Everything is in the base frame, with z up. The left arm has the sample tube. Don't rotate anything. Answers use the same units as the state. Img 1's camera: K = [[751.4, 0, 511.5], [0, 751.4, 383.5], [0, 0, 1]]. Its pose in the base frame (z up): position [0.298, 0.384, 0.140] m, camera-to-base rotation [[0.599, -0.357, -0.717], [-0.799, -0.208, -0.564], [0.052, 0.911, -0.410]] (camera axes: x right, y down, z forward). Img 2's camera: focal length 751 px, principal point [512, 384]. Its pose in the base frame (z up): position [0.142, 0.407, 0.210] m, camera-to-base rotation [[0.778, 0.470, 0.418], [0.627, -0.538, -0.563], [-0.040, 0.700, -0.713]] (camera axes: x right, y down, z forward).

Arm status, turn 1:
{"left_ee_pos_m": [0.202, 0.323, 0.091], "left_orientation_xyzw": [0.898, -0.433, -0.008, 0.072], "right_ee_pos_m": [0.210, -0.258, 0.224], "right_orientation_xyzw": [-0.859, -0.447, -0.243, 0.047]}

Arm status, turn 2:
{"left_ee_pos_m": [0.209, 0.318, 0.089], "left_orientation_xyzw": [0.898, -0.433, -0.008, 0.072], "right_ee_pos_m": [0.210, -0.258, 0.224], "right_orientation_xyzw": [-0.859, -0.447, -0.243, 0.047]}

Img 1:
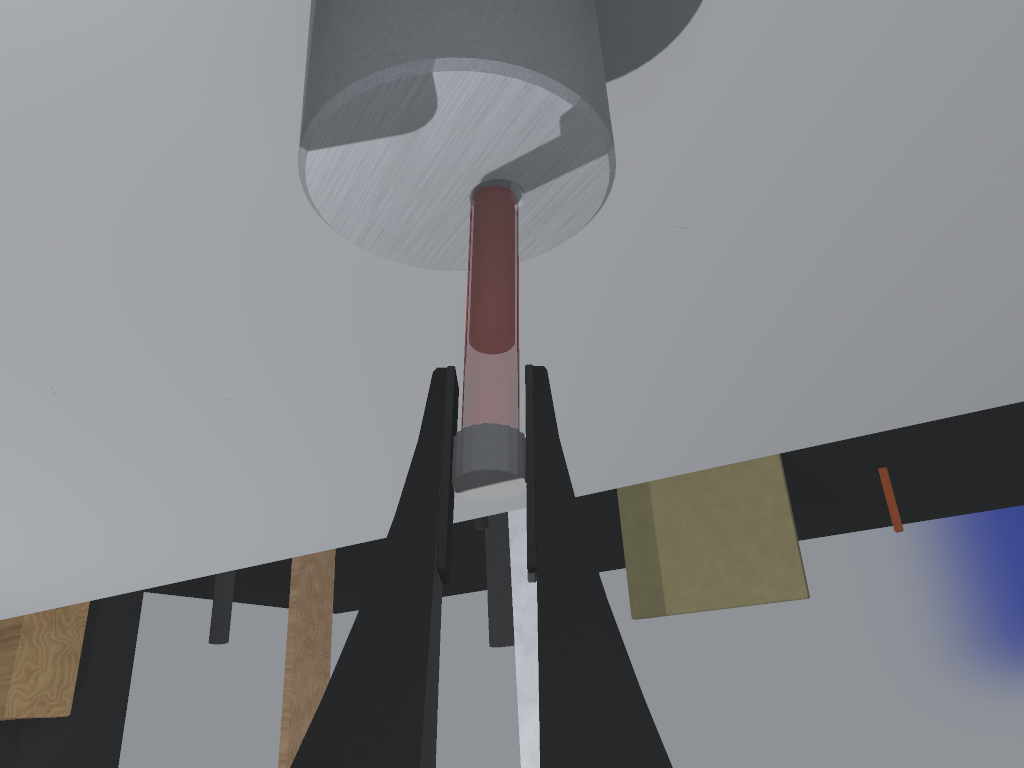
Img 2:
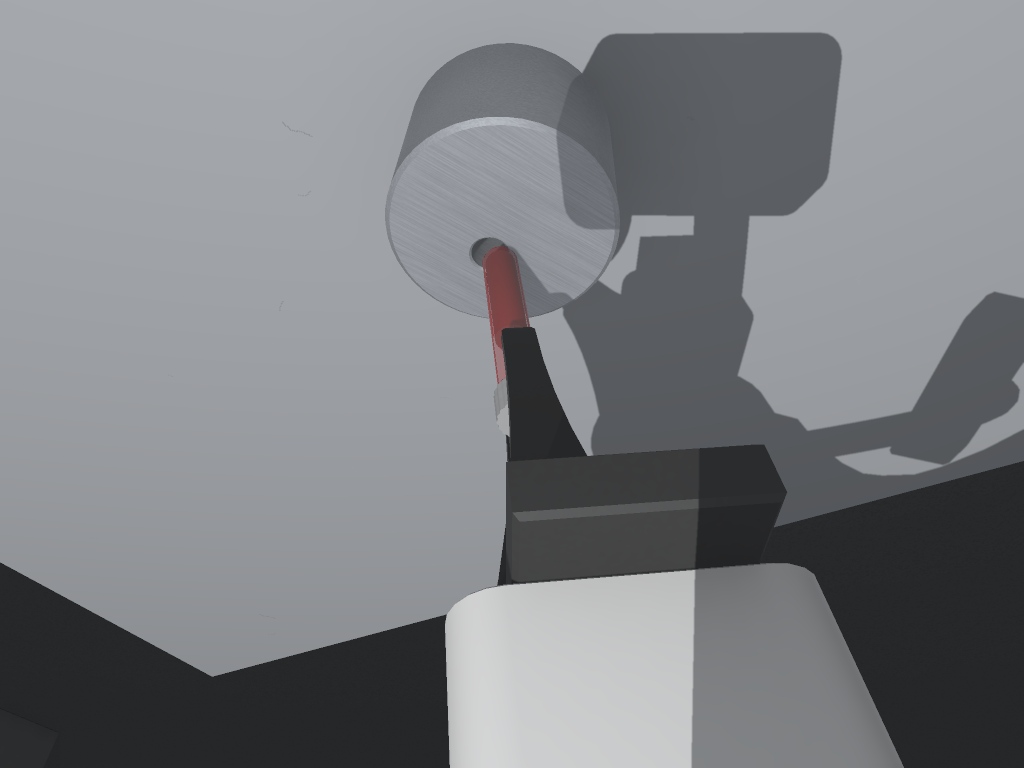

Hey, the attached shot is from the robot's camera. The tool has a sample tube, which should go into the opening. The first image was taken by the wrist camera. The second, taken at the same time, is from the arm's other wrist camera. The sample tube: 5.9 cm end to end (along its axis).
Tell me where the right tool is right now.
[0.210, -0.258, 0.224]
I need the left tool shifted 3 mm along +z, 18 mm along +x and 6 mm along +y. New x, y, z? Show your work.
Now at [0.209, 0.318, 0.089]
Move by [0.018, 0.006, 0.003]
x: 0.209 + 0.018 = 0.227
y: 0.318 + 0.006 = 0.324
z: 0.089 + 0.003 = 0.092
Final answer: [0.227, 0.324, 0.092]
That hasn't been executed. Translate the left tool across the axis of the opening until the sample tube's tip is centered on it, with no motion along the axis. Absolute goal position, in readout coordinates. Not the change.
[0.207, 0.316, 0.089]
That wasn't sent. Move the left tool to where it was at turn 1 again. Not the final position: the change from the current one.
[-0.007, 0.005, 0.002]
